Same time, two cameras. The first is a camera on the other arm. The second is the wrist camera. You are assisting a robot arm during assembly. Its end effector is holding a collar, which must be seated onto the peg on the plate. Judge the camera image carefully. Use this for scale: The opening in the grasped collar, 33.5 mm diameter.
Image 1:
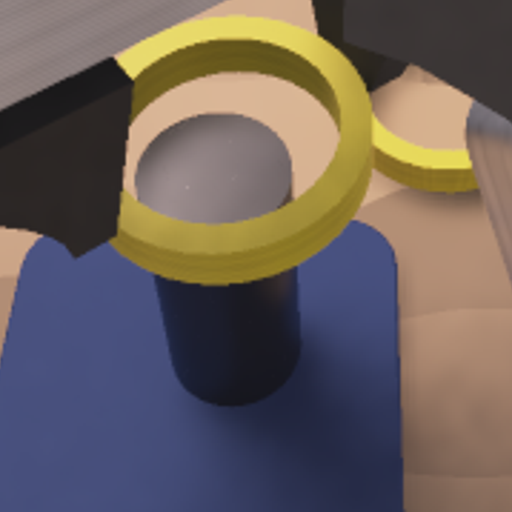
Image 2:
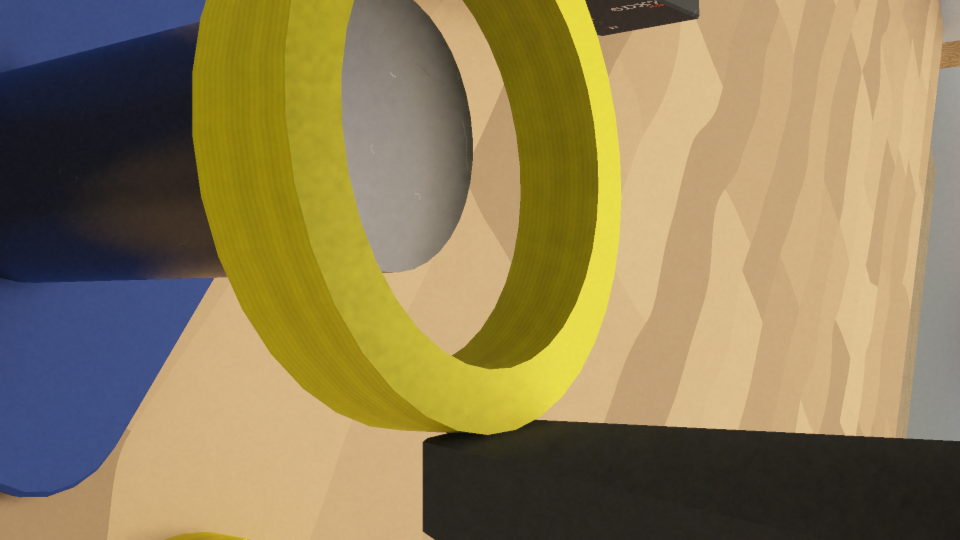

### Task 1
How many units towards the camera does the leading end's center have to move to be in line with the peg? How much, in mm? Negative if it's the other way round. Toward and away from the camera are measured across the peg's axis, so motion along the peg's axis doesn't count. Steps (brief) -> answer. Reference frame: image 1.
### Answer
Image 1: leading end at (229, 158), peg at (214, 172)
Image 2: leading end at (409, 155), peg at (391, 128)
Let g be the gap along the axis, d the offset away from image 1's camera, and s the offset to the right in image 1
s ≈ 2.6 mm
In image 1 it looks 1.8 mm out along the axis: 0.6 g + 0.8 d - 0.01 s = 1.8
In image 2 it looks 2.3 mm across the axis (down is positive): 0.64 d + 0.77 s = 2.3
Solving: g = 2.4 mm, d = 0.5 mm
Final answer: 0.5
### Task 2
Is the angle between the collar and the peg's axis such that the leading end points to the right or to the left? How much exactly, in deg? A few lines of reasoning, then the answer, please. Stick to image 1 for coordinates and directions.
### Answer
Leading end at (229, 158)
10 mm back along its center line: (223, 116)
If it were straight, that would be at (225, 115)
The difference has a component of 2.0 px to the left
At about 7.11 px/mm, that's 2.0 / 7.11 = 0.3 mm
Its tail end leans asin(0.3 / 10) = 2° that way, so its leading end points to the right
Final answer: 2 degrees right
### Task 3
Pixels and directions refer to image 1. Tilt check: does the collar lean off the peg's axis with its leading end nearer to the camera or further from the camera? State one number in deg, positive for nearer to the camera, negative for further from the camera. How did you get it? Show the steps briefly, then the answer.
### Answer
If it were straight, the collar would be seen about 38° from end-on
It's seen about 37° from end-on
Its tail end leans 38 - 37 = 1° nearer to the camera, so its leading end points further from the camera
Final answer: -1
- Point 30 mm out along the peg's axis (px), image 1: (196, 36)
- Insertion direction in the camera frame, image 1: [-0.04, 0.70, 0.72]
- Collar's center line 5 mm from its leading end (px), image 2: (460, 147)
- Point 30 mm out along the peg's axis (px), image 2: (760, 77)
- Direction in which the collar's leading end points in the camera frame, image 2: [-0.83, 0.06, 0.56]
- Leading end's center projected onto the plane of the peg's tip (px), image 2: (386, 158)
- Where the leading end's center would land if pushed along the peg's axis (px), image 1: (230, 168)
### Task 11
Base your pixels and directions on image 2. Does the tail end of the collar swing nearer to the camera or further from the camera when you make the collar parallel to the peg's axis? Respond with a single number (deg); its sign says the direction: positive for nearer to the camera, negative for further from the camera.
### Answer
0
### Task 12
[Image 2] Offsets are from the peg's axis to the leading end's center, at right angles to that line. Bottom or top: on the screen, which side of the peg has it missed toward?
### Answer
bottom
